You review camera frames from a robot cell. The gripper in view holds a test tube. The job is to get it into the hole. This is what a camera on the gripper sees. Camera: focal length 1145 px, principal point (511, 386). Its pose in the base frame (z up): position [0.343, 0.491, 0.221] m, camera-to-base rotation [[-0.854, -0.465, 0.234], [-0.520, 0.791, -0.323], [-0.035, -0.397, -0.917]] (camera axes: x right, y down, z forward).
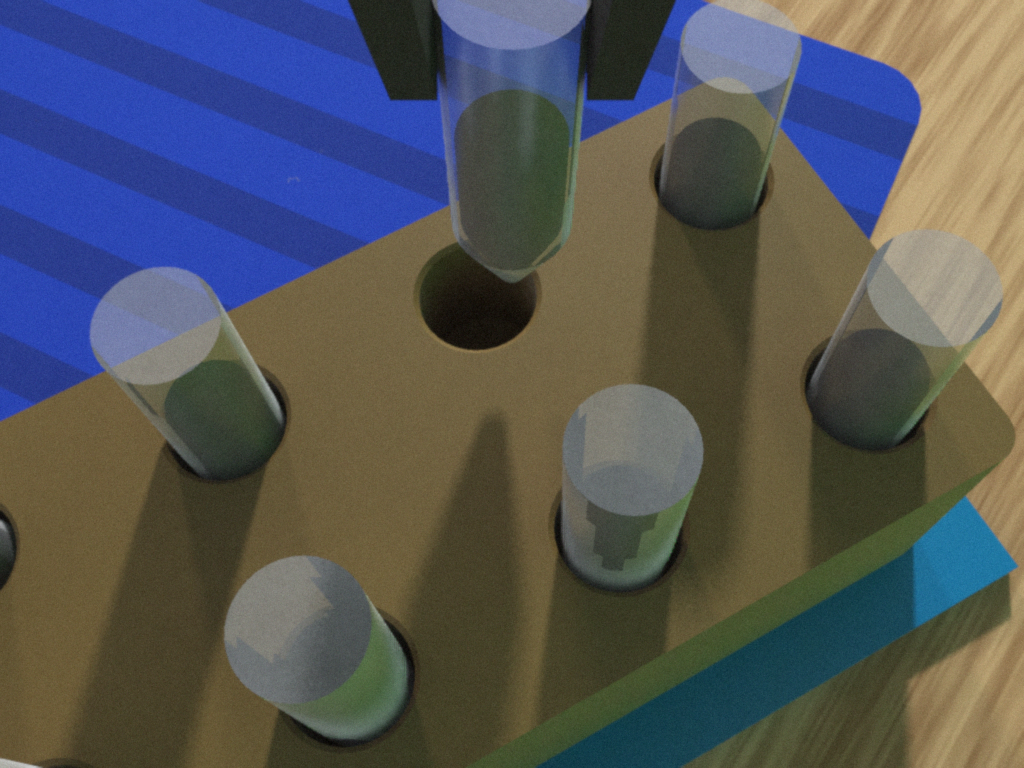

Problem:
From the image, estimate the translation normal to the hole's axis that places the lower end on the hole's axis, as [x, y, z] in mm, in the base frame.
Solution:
[6.1, 1.4, 0.0]

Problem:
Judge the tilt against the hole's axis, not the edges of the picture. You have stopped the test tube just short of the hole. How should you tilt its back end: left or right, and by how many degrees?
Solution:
Left, 2°

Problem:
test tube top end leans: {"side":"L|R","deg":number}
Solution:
{"side":"R","deg":2}

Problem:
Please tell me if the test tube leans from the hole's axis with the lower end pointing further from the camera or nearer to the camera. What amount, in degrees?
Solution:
0°

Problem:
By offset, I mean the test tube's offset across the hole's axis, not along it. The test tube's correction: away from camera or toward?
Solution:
Away from the camera.

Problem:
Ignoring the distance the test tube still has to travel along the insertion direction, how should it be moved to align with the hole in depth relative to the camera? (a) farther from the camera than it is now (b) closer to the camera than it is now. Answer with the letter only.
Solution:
a

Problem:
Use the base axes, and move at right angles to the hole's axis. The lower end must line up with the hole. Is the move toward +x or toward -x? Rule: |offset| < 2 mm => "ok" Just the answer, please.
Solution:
+x

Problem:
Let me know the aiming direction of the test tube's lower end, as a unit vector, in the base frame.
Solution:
[0.03, 0.02, -1.00]

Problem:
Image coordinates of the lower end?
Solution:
(511, 270)

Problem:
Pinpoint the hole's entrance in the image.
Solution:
(477, 294)

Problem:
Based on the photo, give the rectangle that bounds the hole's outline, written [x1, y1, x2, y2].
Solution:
[418, 243, 536, 347]

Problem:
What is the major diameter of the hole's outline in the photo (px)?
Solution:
118

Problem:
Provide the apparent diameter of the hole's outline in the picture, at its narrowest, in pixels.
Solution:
104

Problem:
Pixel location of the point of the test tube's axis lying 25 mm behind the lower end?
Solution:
(511, 176)

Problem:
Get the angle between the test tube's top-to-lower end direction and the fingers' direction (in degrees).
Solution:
23

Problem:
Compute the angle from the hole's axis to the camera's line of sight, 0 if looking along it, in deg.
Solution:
28

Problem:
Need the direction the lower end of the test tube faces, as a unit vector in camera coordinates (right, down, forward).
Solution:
[0.00, 0.39, 0.92]

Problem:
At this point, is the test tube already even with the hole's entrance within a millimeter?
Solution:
No

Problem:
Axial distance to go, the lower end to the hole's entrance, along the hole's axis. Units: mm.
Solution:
11.2 mm

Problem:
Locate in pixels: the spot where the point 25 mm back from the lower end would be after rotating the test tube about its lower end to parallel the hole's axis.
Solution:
(505, 176)

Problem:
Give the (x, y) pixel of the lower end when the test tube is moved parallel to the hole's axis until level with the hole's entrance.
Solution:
(514, 304)

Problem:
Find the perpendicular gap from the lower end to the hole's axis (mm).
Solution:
6.2

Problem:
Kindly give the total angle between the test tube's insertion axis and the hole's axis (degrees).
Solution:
2
